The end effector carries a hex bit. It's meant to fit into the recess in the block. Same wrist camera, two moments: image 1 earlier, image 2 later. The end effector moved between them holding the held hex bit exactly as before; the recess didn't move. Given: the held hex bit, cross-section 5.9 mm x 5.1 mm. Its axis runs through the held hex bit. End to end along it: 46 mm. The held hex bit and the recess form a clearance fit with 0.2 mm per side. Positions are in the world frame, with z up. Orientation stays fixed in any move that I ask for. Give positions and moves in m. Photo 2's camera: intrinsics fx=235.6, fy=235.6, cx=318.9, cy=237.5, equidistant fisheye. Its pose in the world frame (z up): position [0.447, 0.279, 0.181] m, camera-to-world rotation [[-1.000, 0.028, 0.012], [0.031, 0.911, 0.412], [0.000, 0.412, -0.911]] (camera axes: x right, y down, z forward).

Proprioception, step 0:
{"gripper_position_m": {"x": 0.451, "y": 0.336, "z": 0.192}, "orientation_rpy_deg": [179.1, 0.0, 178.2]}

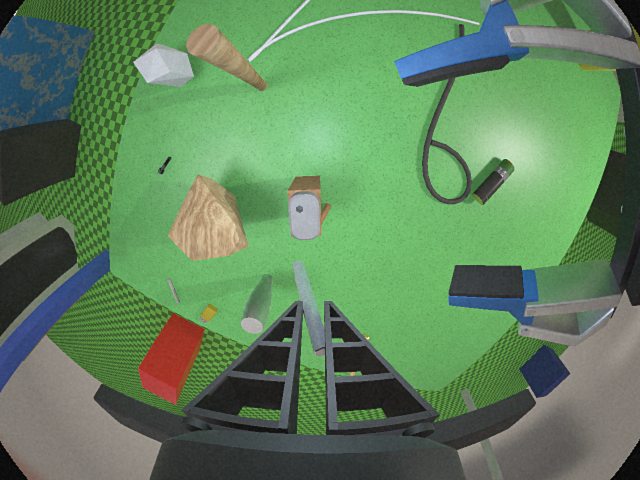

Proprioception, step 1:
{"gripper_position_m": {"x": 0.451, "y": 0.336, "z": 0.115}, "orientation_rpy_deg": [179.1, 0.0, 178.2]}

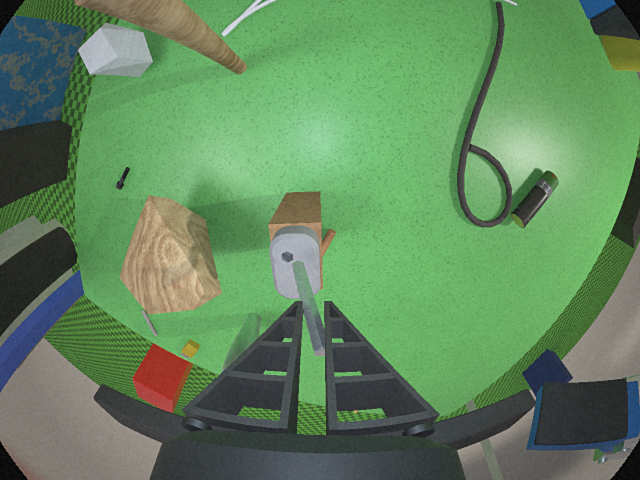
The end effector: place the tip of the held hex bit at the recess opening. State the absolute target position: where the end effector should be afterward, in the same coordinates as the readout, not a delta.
{"x": 0.457, "y": 0.336, "z": 0.108}
